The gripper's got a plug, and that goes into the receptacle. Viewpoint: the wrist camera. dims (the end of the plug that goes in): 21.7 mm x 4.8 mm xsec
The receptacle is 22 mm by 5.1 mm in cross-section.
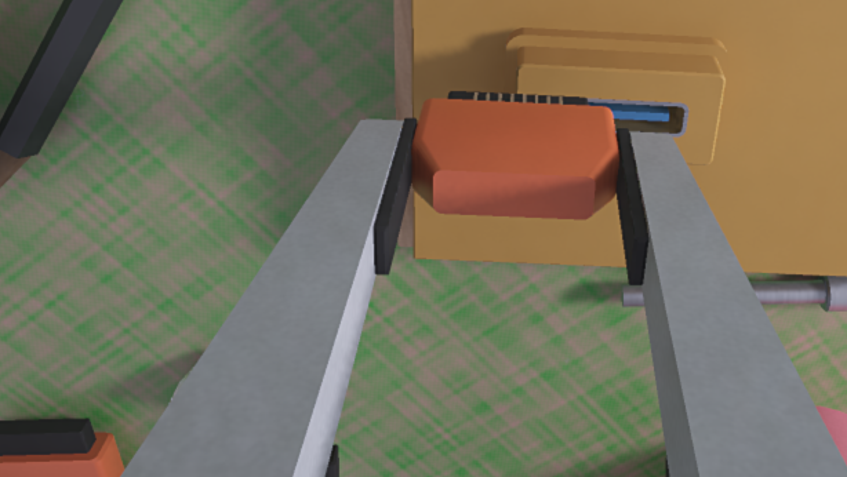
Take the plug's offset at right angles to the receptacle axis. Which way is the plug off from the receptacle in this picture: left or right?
left

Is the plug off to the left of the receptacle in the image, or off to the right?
It's off to the left.

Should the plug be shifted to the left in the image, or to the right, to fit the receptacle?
It should be shifted to the right.

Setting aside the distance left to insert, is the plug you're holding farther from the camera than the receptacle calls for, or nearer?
Nearer

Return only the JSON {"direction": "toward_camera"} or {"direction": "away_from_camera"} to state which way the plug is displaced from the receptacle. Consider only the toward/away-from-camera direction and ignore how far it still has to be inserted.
{"direction": "toward_camera"}
